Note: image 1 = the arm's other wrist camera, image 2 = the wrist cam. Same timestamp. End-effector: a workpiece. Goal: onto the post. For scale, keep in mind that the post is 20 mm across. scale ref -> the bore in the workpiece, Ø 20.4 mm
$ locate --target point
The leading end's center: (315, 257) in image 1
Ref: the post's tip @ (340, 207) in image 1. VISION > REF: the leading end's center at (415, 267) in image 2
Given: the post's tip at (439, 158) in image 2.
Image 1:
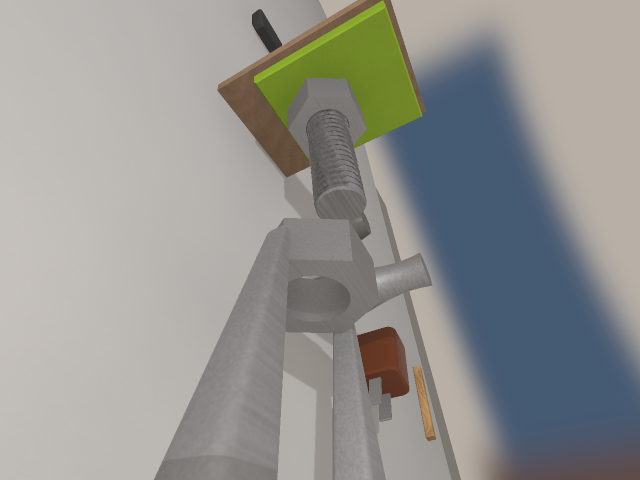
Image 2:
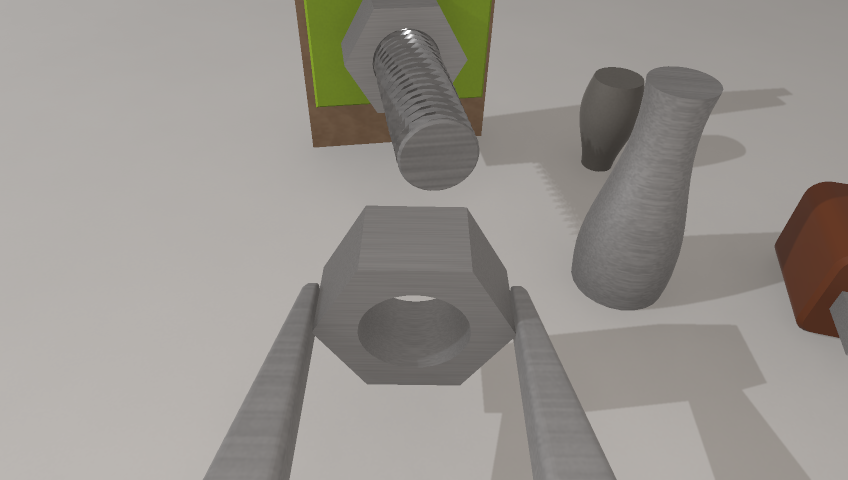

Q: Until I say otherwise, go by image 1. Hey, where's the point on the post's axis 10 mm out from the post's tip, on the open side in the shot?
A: (344, 227)

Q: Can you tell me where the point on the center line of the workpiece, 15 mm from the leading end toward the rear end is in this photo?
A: (314, 294)

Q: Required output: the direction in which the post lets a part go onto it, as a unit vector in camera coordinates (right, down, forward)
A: [-0.08, -0.77, 0.64]

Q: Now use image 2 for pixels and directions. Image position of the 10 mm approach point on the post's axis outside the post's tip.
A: (447, 183)

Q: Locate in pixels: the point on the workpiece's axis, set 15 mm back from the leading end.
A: (414, 325)

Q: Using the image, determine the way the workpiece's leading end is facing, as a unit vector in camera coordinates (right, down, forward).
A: [0.00, -0.67, 0.75]

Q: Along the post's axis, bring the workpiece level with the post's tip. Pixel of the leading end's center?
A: (398, 190)

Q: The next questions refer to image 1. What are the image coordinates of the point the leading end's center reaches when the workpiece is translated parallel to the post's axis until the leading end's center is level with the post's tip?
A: (309, 199)

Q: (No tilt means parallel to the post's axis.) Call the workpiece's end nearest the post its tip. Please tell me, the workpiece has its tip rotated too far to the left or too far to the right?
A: Too far to the right.

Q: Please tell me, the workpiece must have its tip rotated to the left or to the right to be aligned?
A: To the left.

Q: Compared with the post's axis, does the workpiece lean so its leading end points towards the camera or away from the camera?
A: Away

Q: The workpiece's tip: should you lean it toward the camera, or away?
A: toward

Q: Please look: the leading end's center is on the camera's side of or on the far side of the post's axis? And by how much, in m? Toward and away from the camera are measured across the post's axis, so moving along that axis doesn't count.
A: Camera's side, 0.0059 m

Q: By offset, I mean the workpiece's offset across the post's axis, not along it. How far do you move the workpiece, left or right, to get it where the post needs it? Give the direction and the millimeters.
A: 11.1 mm right

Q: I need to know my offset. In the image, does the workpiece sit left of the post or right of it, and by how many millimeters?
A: Left of it, 11.1 mm

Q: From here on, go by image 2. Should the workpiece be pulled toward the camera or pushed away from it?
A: pulled

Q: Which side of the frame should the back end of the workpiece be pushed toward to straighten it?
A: Right

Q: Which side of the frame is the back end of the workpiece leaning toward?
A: Left
